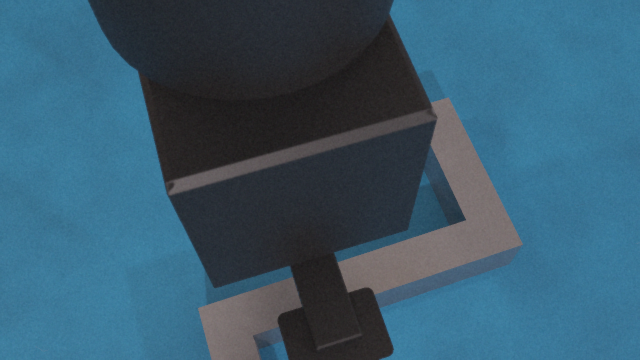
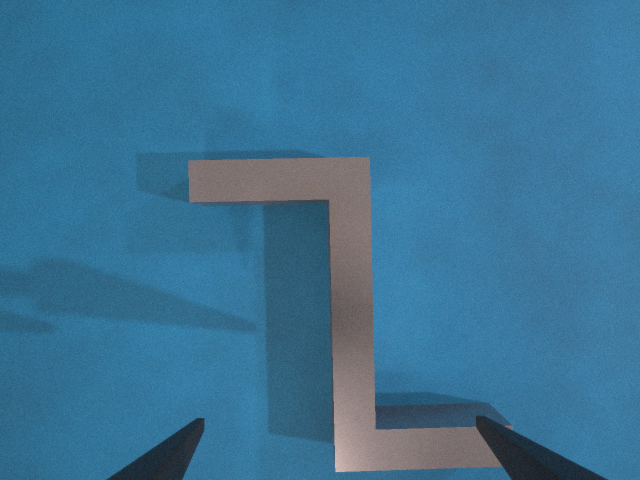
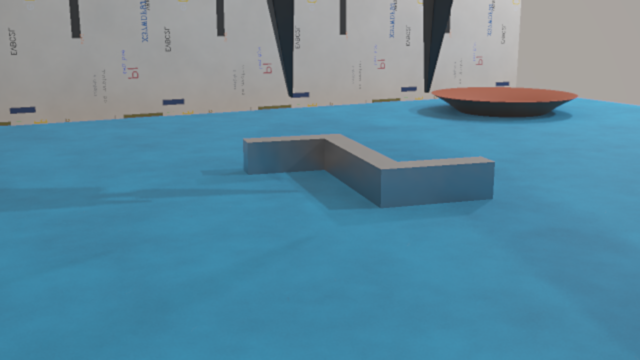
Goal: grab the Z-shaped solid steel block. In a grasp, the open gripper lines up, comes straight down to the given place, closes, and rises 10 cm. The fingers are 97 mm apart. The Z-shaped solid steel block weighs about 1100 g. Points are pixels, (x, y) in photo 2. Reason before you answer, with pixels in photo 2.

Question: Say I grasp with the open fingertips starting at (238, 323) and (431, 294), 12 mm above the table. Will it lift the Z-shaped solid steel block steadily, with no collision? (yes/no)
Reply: Way in: clear.
The fingers overlap it by 14 mm from their tips.
Width at the pads: 19 mm
Once gripped, the pads press on it about 5° from head-on.
Weight: about 1100 g
Center of mass: (349, 309), 2 mm horizontally from the middle of where it's gripped
The pads can hold that.
Answer: yes
